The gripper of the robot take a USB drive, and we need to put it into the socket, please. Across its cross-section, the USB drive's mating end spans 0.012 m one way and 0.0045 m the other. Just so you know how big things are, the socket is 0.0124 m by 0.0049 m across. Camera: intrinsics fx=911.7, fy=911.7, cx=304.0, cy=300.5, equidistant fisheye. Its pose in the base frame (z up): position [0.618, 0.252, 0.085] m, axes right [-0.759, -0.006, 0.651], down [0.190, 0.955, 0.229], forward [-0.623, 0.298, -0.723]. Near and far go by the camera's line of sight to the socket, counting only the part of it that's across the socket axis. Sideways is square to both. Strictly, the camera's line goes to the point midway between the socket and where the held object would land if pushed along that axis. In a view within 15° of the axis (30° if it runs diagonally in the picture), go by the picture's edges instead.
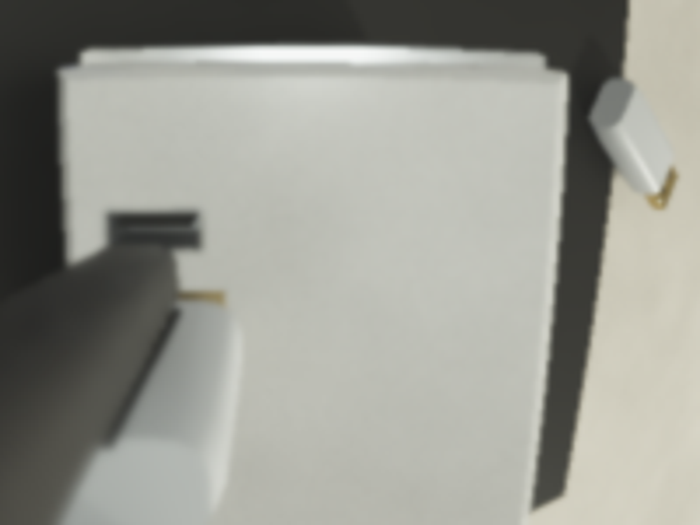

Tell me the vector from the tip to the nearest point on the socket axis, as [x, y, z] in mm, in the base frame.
[3.0, -7.9, -2.6]

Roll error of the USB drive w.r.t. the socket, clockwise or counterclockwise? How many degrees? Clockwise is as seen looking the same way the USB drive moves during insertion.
0 degrees

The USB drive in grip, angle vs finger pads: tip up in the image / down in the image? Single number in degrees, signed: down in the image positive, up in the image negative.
-3

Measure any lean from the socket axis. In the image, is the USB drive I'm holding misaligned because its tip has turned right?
No

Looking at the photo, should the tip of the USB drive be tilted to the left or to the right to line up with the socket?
To the right.

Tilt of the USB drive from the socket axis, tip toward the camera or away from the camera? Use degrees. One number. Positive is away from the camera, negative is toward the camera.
-1

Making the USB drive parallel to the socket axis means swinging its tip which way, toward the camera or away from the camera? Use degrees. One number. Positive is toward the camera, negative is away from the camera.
-1

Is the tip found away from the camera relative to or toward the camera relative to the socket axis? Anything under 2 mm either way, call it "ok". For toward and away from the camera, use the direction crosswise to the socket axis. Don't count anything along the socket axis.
Away

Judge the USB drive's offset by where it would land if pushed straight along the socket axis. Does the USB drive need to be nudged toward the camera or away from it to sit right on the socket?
Toward it

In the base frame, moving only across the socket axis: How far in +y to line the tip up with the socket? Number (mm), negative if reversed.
-8

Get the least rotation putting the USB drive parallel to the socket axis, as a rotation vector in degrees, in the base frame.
[2, 1, -1]

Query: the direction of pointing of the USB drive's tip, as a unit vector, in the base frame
[-0.64, -0.04, -0.77]
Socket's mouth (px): (153, 230)
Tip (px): (178, 307)
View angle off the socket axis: 16 degrees
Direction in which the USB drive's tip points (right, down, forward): [-0.01, -0.33, 0.94]
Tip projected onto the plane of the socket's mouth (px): (185, 290)
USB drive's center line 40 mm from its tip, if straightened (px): (111, 455)
